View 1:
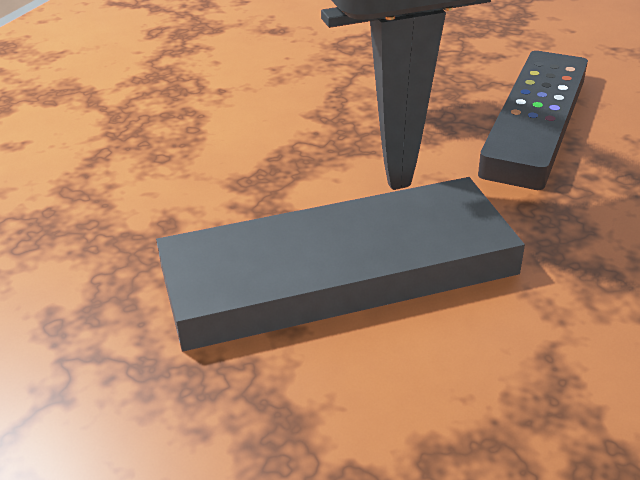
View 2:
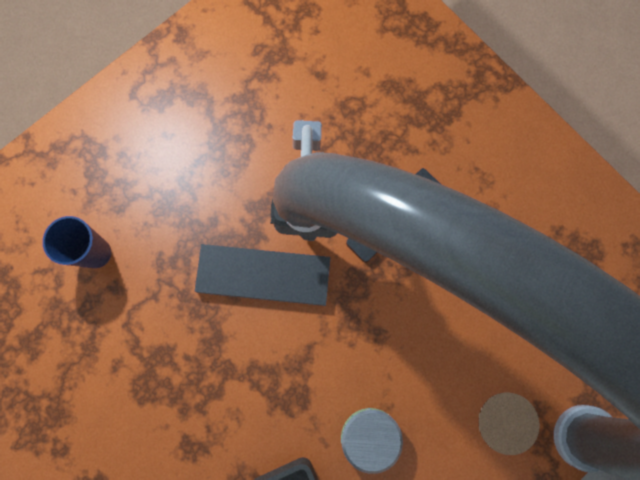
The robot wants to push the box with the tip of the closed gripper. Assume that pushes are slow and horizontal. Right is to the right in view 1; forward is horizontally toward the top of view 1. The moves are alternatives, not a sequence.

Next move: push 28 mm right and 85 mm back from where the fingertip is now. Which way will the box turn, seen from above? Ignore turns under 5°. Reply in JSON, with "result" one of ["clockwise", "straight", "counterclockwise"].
{"result": "clockwise"}

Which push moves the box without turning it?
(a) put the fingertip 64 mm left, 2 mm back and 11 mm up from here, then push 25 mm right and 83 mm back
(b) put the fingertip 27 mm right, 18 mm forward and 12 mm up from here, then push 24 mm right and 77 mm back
(a)

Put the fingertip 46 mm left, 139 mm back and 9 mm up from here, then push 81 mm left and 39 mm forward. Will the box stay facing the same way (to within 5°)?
No
